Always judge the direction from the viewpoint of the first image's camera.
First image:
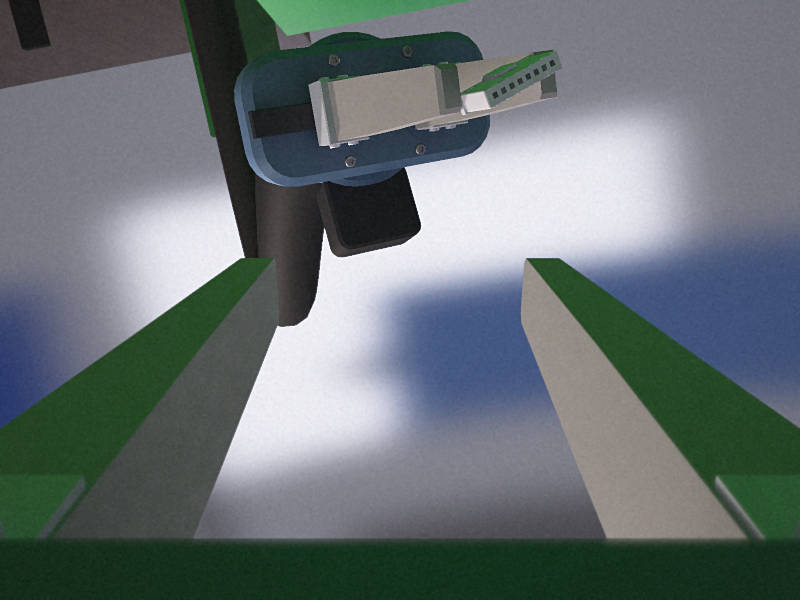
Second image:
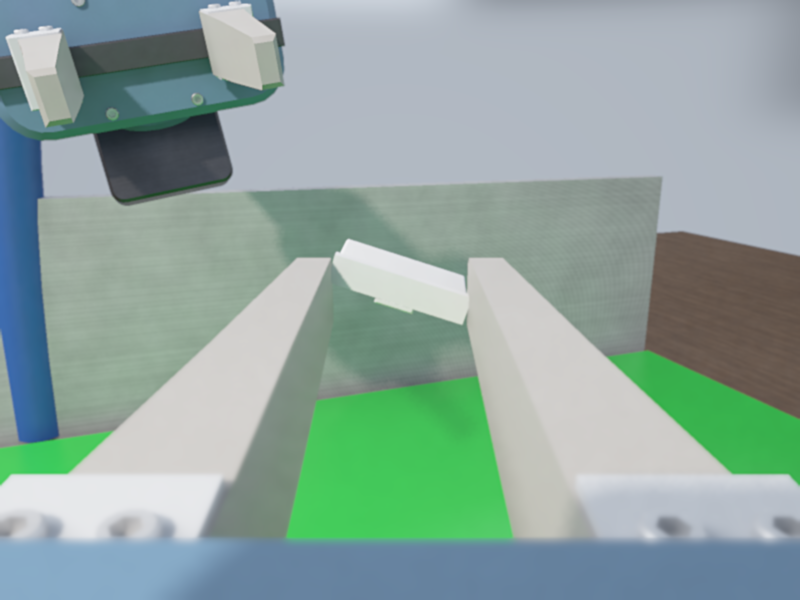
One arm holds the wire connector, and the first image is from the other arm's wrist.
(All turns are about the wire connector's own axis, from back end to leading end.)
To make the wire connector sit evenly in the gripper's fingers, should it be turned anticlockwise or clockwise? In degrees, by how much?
Clockwise, 18°
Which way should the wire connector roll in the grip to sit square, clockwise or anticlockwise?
Clockwise
